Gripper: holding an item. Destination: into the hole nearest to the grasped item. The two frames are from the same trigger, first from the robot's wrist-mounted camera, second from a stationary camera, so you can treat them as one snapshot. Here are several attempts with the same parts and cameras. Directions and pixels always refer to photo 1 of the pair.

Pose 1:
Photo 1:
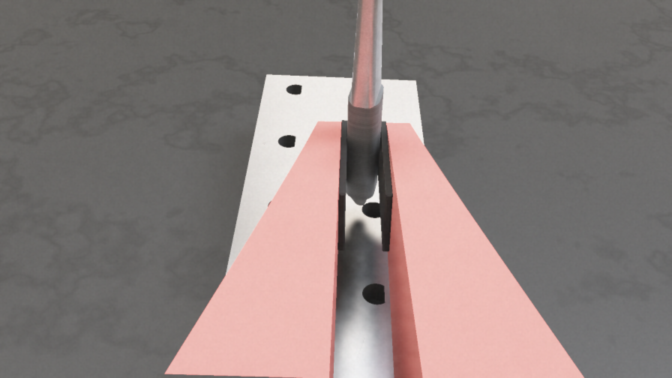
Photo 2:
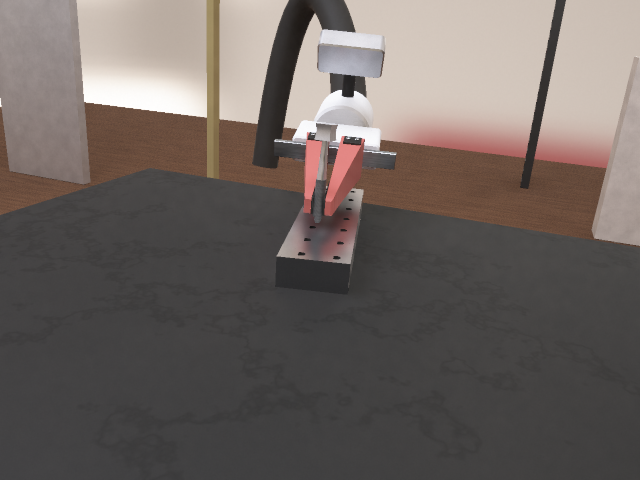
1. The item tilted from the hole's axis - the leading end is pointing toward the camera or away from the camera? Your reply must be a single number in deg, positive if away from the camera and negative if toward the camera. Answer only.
6.2
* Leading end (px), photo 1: (361, 200)

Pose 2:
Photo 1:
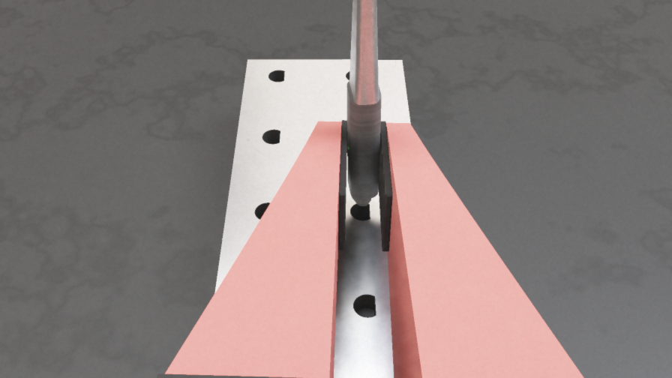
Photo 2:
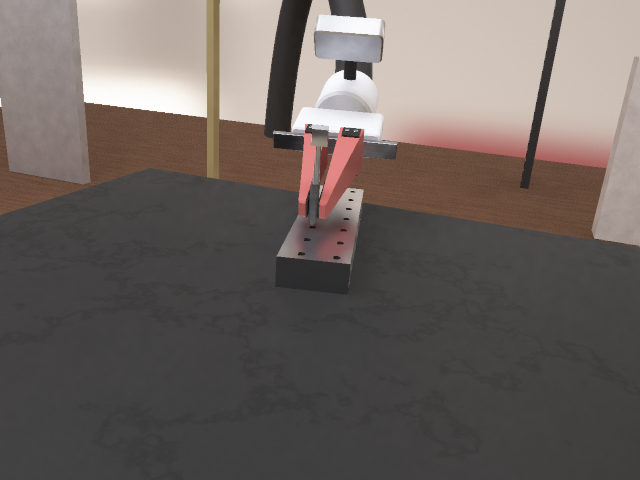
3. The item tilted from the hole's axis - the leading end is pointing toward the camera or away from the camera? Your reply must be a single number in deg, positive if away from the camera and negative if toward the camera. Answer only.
-1.8
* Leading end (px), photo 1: (362, 201)

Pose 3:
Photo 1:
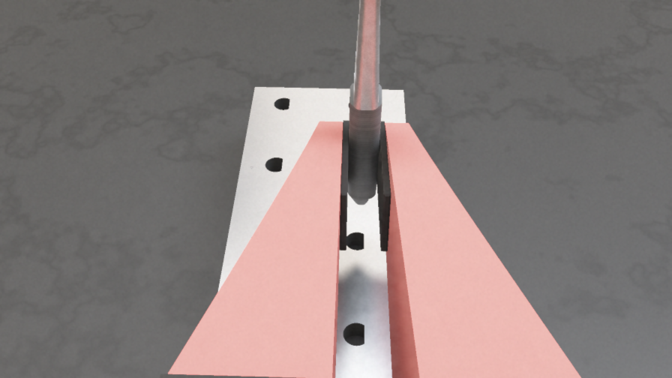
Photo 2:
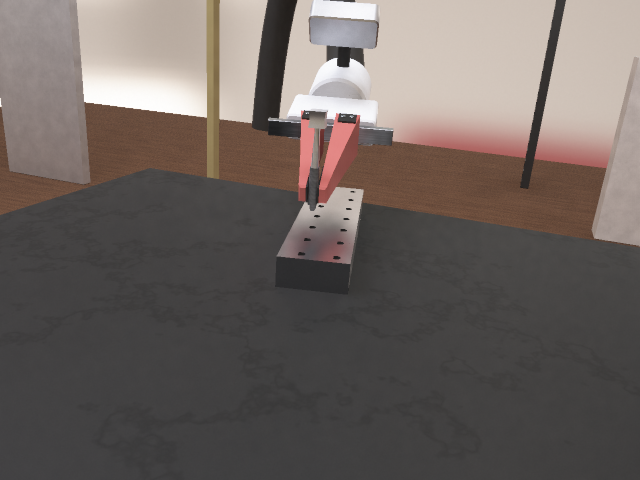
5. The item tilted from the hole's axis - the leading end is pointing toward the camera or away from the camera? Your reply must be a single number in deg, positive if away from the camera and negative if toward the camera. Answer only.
1.2
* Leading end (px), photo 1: (361, 200)

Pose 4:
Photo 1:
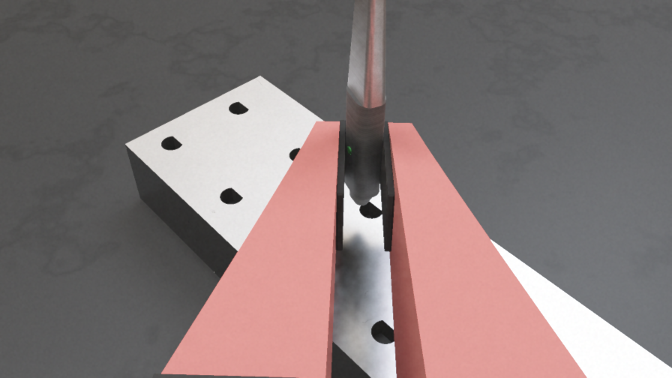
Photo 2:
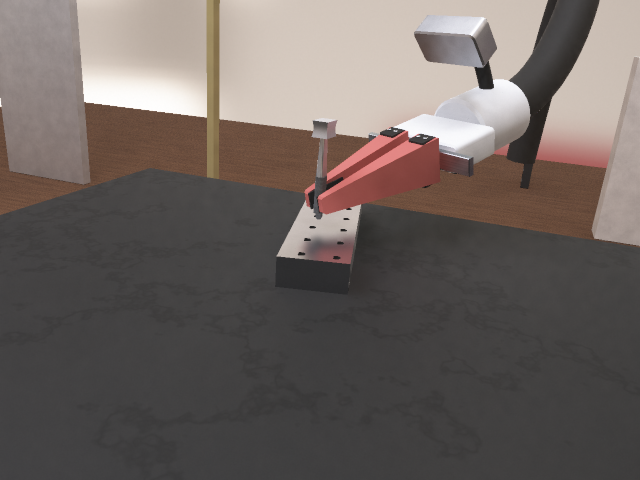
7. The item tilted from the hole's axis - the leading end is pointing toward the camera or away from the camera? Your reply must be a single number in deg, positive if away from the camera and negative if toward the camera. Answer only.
0.0
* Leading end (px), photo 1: (361, 200)

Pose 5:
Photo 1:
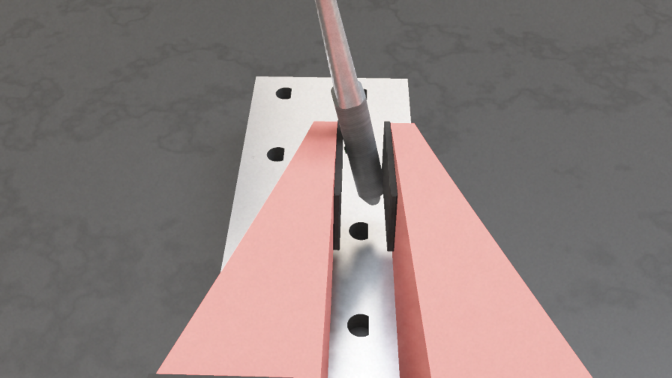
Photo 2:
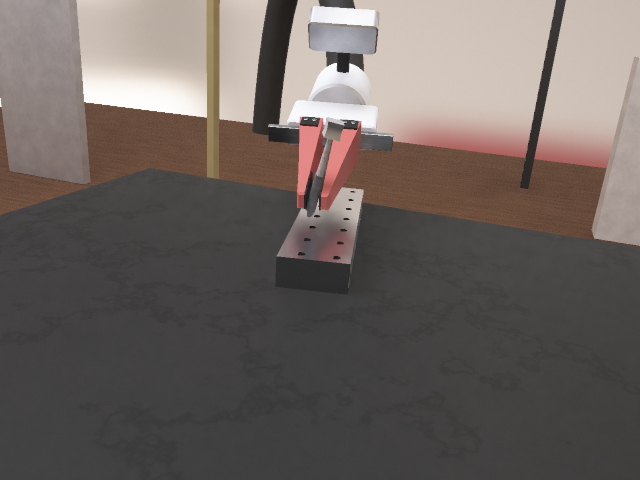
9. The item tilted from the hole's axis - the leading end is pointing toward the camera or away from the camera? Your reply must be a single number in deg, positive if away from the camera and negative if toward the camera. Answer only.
-0.2
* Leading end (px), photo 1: (373, 200)
